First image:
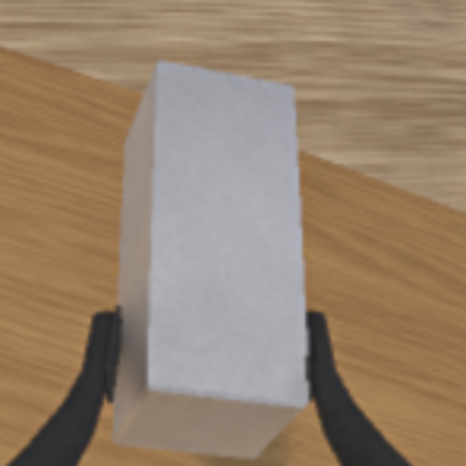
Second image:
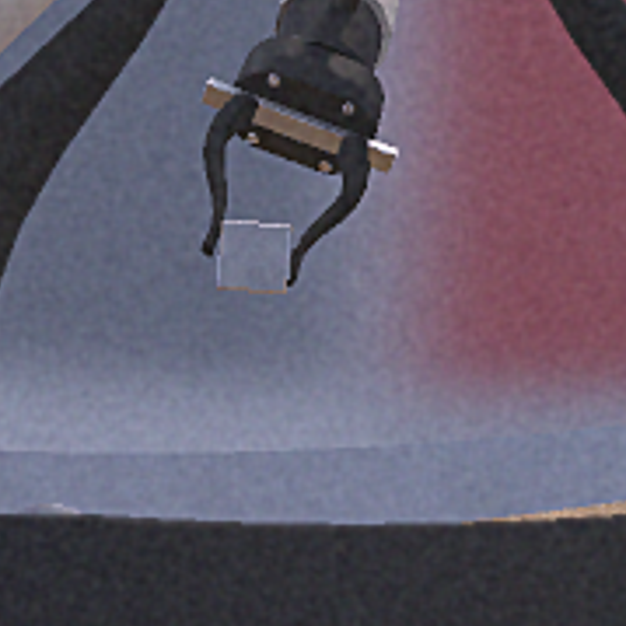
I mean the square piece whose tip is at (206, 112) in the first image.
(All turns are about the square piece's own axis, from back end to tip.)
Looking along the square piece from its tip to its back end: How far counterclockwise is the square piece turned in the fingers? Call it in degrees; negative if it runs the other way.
16
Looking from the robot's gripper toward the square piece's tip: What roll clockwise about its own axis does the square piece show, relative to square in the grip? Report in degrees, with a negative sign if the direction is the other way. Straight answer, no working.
16
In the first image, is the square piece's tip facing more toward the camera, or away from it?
away
